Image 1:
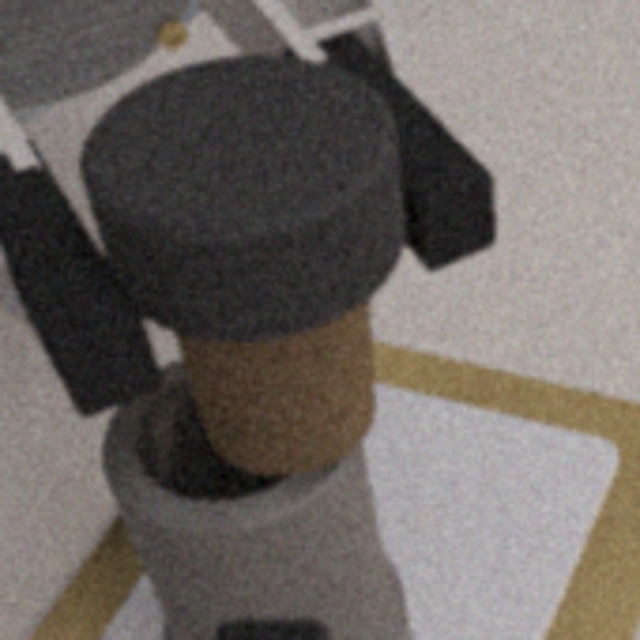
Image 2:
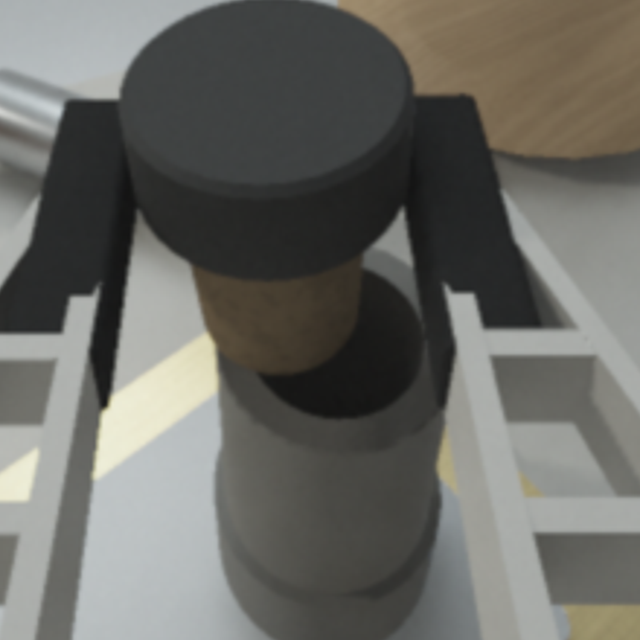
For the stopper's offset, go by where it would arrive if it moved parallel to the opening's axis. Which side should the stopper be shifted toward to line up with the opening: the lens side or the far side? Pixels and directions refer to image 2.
the lens side

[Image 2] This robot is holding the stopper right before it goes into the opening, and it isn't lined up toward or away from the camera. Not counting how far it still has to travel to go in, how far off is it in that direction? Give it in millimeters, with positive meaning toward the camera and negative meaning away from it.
-3.2 mm

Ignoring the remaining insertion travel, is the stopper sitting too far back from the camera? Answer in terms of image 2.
Yes.

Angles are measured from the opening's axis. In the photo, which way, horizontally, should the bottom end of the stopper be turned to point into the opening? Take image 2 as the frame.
Left

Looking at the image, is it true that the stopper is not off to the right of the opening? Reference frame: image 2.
Yes

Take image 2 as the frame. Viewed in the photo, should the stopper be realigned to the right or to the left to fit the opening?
Right
